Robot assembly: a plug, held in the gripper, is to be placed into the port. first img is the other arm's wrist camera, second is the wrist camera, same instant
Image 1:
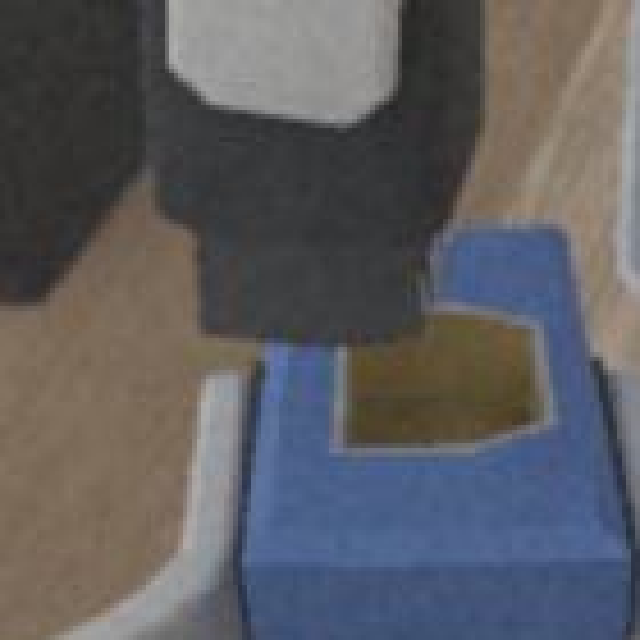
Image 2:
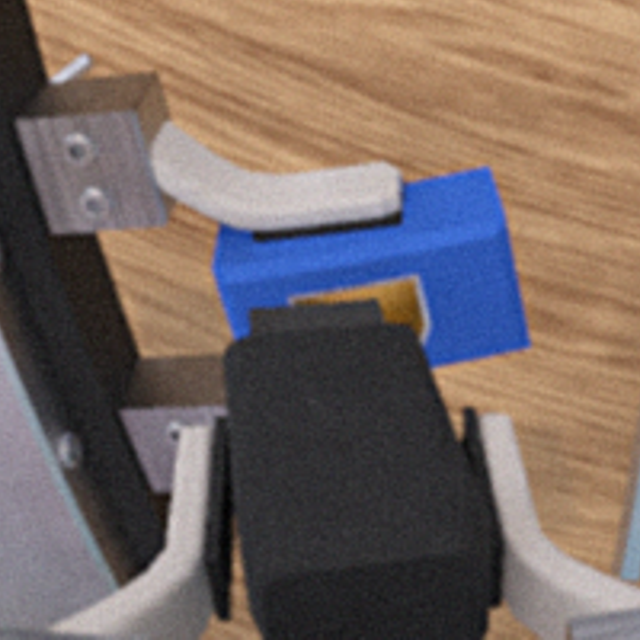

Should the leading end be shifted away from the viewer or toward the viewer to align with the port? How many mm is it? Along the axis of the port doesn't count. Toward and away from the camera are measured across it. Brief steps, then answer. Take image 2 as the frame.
Image 2: leading end at [315, 343], port at [364, 328]
Image 1: leading end at [335, 290], port at [442, 375]
Let g be the gap along the axis, d the offset away from image 2's camera, and s the offset to the right in image 2
s ≈ -5.9 mm
In image 2 it looks 1.7 mm out along the axis: 0.58 g + 0.82 d + 0.03 s = 1.7
In image 1 it looks 5.3 mm out along the axis: 0.79 g - 0.11 d + 0.61 s = 5.3
Solving: g = 10.5 mm, d = -5.2 mm
=> Away, 5.2 mm
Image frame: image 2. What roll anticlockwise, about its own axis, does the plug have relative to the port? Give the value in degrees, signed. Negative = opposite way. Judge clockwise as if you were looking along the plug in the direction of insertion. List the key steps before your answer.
Across its leading end, its midline runs from [251, 348] to [379, 337]
Matched to the port, that would run from [253, 357] to [378, 329]
So it's rolled about 10° clockwise
=> -10
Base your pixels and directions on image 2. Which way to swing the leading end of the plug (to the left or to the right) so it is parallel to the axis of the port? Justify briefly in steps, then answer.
Leading end at [315, 343]
30 mm back along its center line: [353, 511]
If it were straight, that would be at [316, 517]
The difference has a component of 37.2 px to the right
At about 10.8 px/mm, that's 37.2 / 10.8 = 3.4 mm
Its back end leans asin(3.4 / 30) = 7° that way, so its leading end points to the left
=> Right
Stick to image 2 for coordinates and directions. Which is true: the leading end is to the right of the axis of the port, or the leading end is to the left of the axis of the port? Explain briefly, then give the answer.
Leading end at [315, 343], port at [364, 328]
Gap along the axis ≈ 10.5 mm
Pushed straight in, it lands at [315, 296]
Its miss has a component of 47.3 px to the left
Scale that way ≈ 7.99 px/mm
Offset = 47.3 / 7.99 = 5.9 mm
=> Left
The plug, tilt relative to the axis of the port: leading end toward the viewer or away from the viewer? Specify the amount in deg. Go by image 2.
Away, 1°
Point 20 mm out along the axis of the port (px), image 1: [435, 119]
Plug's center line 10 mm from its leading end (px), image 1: [328, 142]
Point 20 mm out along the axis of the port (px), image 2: [371, 424]
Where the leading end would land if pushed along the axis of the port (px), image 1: [343, 420]
